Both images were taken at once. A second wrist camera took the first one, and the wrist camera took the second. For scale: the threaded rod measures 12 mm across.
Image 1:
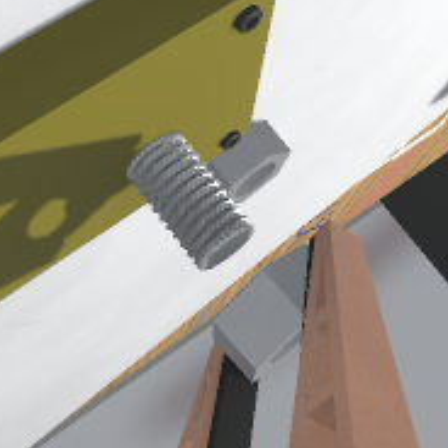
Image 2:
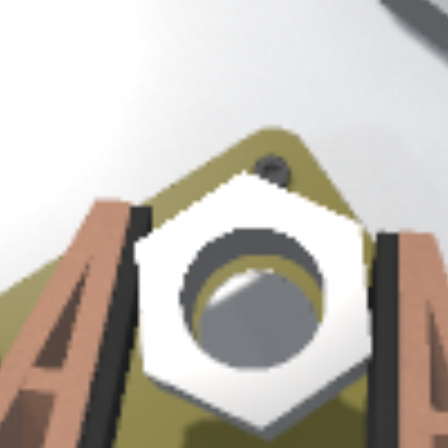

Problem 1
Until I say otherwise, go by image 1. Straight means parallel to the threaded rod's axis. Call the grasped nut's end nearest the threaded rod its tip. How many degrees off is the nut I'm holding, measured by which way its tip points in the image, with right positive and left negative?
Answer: -4°
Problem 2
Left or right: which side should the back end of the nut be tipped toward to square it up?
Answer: Left
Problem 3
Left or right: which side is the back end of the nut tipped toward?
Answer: Right
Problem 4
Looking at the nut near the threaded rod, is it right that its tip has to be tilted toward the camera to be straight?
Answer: Yes
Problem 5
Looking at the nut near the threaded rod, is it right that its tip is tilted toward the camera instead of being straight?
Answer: No
